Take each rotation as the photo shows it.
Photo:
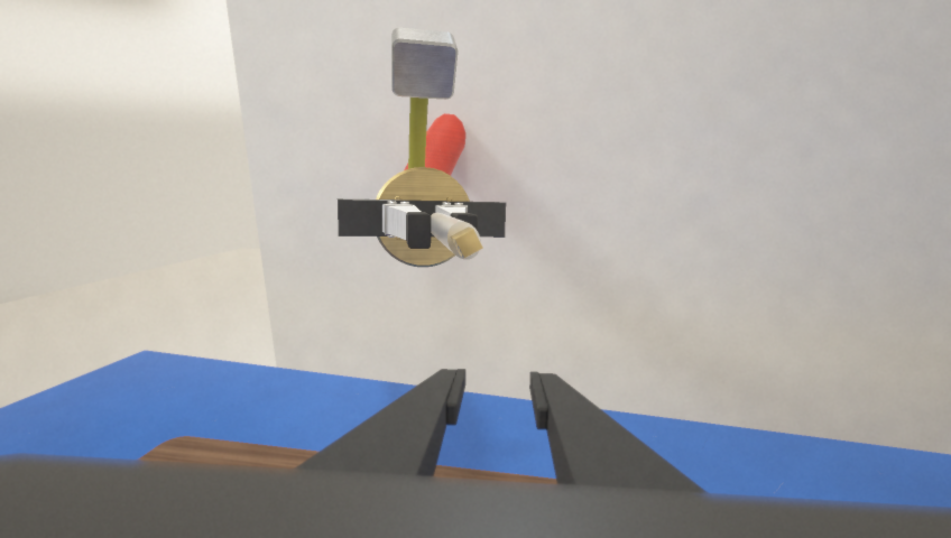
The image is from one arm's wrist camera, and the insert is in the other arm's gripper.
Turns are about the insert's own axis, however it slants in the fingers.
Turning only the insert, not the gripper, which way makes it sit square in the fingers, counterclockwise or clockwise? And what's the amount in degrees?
28° clockwise
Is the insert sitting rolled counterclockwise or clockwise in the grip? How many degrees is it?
28° counterclockwise
